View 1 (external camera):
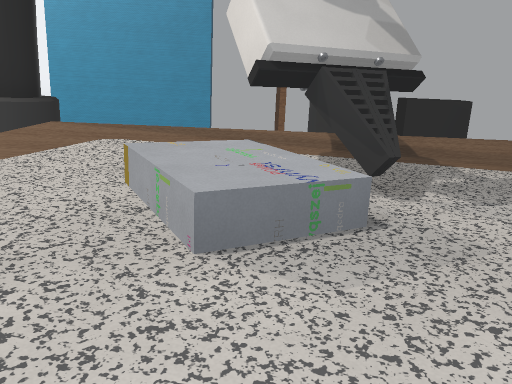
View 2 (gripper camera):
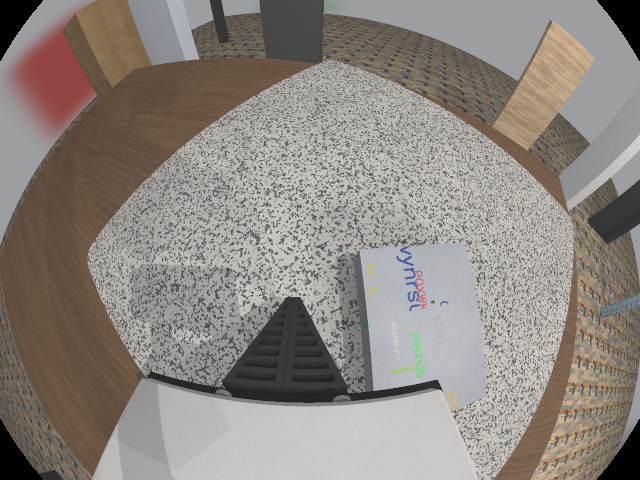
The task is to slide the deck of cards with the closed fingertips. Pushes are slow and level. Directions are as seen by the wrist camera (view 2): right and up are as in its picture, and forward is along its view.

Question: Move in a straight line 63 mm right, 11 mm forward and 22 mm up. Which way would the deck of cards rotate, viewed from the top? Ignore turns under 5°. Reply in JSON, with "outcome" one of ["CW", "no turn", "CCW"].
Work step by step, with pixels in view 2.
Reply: The push goes from [294, 310] to [412, 262].
In view 2, it goes mostly right.
The center of mass is at [424, 332].
The push's line passes above the center of mass.
Pushing right, above the center of mass, turns it clockwise.
Answer: {"outcome": "CW"}

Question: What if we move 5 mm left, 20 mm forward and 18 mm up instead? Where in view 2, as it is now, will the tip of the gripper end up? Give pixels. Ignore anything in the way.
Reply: [289, 269]

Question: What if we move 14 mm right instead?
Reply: [322, 310]

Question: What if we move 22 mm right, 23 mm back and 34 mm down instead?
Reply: [340, 395]

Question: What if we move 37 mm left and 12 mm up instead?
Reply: [222, 283]

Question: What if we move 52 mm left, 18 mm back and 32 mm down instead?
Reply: [193, 371]
